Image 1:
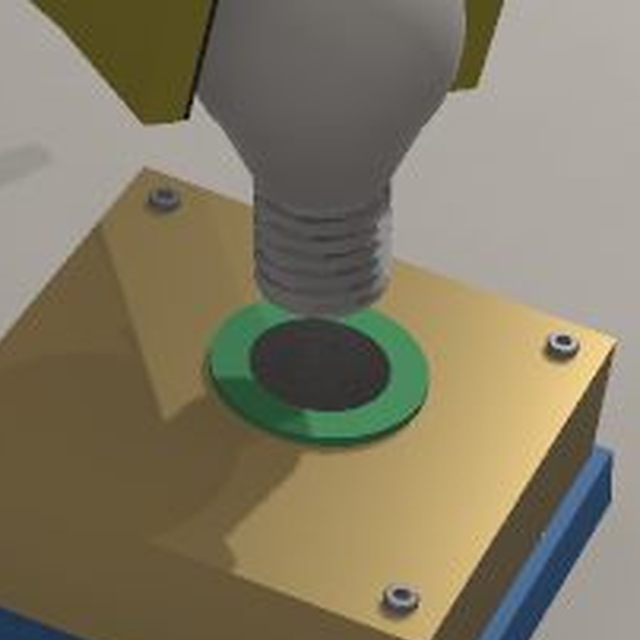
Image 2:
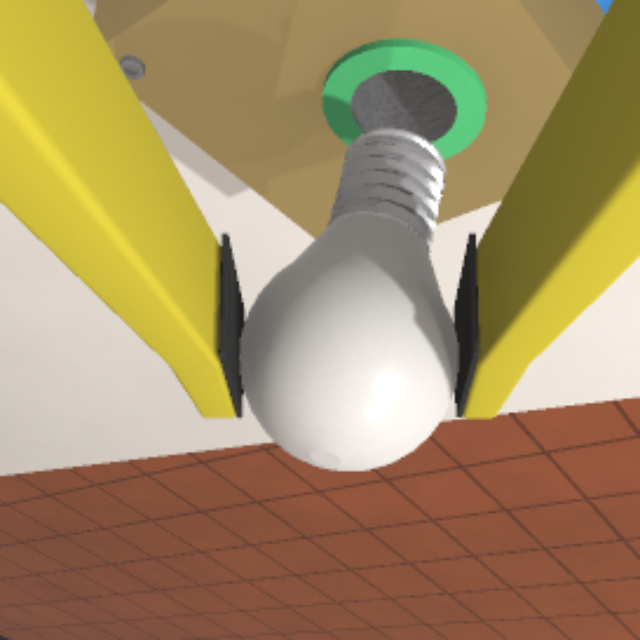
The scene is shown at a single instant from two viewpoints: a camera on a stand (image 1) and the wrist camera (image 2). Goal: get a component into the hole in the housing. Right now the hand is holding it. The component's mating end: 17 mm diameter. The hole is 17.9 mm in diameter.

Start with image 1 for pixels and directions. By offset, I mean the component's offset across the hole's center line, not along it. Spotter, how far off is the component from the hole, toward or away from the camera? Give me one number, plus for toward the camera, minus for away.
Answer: -1.7 mm
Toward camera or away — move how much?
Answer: 1.7 mm toward the camera.
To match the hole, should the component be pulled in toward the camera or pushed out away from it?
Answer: Pulled in
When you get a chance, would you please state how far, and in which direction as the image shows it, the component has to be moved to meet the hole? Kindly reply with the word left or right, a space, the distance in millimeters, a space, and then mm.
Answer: right 1.2 mm
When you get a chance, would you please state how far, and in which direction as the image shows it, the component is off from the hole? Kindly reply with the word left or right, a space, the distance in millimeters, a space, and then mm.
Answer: left 1.2 mm
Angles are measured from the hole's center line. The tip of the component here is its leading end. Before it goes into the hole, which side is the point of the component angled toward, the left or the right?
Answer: It's angled toward the right.
